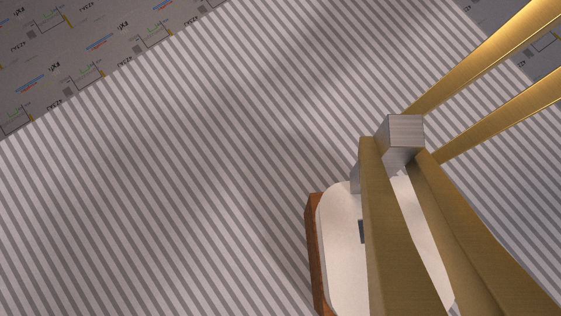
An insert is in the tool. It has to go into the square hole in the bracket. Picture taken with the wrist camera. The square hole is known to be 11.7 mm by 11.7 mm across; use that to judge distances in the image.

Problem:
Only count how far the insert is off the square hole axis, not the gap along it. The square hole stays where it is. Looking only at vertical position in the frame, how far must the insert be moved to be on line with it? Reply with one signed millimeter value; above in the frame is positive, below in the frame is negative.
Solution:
-23 mm
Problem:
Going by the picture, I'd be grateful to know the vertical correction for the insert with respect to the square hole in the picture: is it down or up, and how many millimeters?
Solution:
Down, 23 mm
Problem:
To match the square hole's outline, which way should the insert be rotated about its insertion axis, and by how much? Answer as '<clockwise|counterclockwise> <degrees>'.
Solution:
counterclockwise 6
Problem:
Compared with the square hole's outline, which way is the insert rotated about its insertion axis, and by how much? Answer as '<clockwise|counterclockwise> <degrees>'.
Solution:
clockwise 6
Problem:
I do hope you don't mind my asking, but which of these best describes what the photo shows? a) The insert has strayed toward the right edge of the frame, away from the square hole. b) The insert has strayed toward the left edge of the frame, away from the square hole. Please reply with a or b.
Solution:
b
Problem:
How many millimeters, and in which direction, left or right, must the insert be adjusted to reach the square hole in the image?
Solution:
4 mm, right
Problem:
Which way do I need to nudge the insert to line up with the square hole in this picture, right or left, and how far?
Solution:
Right, 4 mm
